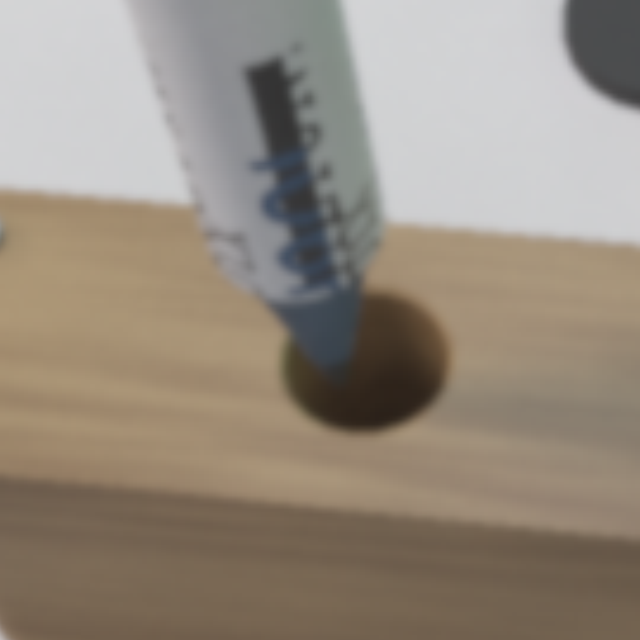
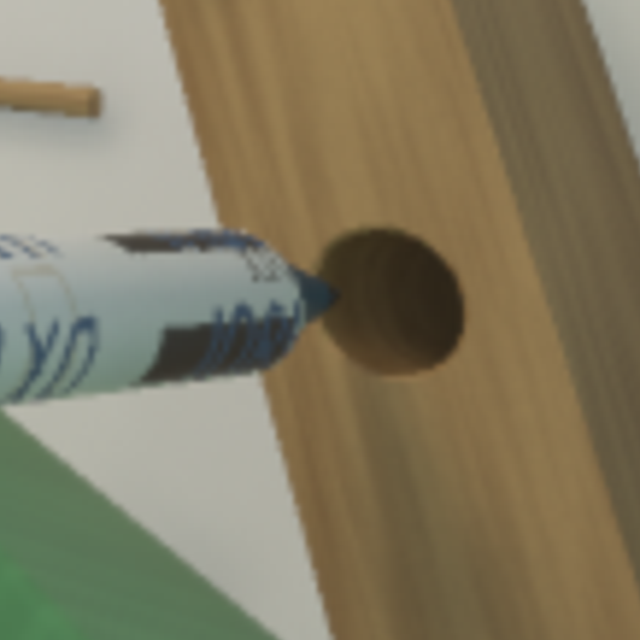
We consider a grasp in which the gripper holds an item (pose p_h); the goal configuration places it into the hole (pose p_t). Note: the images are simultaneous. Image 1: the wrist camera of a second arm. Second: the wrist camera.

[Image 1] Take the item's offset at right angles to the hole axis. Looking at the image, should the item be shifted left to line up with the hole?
No
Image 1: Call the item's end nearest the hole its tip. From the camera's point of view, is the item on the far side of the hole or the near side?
The near side
